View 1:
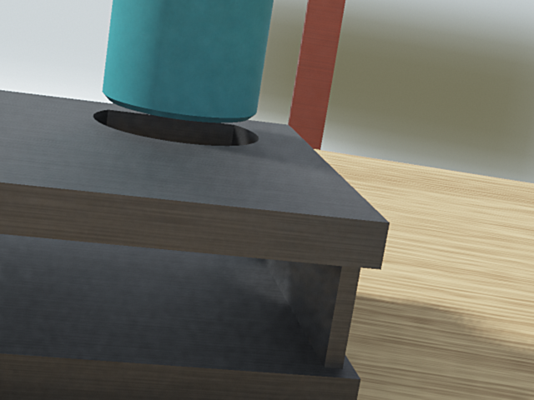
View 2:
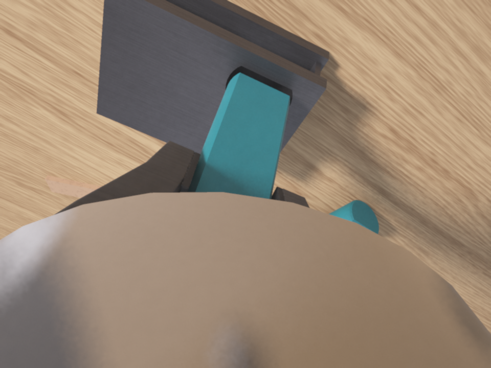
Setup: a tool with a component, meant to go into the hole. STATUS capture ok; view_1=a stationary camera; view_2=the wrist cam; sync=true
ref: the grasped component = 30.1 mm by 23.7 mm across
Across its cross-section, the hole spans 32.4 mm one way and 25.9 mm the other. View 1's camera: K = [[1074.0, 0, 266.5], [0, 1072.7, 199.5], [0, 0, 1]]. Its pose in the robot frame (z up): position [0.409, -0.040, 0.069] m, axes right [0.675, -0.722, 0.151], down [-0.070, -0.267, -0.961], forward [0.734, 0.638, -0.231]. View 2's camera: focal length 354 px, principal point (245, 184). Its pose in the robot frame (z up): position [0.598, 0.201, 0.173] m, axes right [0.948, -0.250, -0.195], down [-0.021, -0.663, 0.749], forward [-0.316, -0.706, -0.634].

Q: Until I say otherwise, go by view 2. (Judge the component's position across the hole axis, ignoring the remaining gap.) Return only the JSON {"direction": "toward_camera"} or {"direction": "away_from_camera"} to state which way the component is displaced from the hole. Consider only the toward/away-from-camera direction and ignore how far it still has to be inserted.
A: {"direction": "toward_camera"}
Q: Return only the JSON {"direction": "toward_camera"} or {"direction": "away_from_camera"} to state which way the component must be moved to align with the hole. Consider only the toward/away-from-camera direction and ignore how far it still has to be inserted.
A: {"direction": "away_from_camera"}
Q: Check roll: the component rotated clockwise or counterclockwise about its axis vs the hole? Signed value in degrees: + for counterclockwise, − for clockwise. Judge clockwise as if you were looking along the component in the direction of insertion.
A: 0.0
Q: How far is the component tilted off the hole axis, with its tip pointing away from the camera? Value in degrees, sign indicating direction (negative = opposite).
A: 0.0
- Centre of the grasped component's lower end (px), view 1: (179, 107)
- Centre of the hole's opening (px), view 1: (176, 126)
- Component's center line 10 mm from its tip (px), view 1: (186, 56)
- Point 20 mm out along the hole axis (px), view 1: (190, 23)
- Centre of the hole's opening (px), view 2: (258, 93)
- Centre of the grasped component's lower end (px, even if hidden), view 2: (258, 96)
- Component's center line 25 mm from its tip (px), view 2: (247, 131)
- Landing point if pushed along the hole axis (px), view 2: (259, 92)
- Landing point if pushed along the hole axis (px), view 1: (176, 125)
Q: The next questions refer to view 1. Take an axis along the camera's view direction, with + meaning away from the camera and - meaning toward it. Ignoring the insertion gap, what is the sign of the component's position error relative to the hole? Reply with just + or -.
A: +
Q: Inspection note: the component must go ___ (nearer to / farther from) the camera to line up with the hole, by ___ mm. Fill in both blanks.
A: Nearer to, 0.9 mm
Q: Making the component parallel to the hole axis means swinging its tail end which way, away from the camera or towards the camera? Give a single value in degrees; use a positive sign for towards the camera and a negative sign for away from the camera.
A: 0.0
